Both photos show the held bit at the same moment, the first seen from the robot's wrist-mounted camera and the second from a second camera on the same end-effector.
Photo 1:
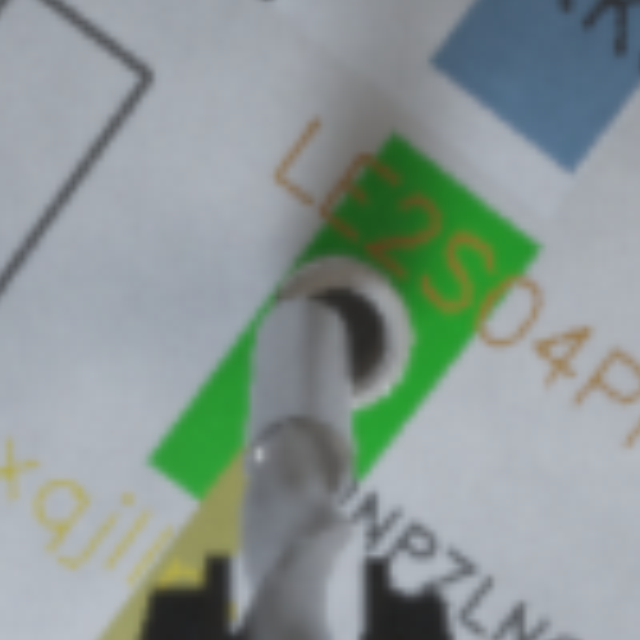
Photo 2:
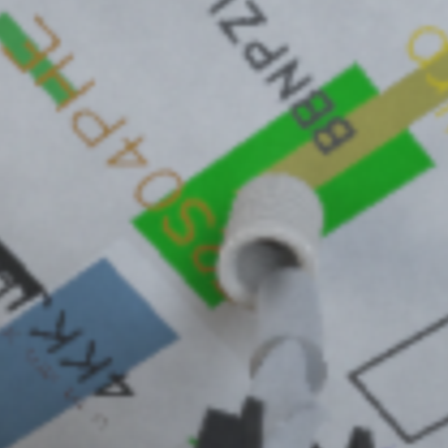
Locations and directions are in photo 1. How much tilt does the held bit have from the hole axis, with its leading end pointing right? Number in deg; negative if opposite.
0
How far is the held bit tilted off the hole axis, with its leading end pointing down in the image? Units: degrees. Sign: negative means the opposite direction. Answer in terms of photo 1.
-15
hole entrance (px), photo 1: (338, 338)
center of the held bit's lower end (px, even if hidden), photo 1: (301, 339)
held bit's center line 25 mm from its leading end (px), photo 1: (300, 418)
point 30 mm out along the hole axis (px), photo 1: (343, 365)
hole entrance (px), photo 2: (267, 272)
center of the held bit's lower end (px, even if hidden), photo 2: (288, 296)
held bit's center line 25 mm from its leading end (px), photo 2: (288, 342)
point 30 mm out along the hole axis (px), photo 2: (250, 365)
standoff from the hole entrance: 6 mm
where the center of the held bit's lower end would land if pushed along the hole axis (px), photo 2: (290, 281)
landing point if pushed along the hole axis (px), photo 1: (301, 335)
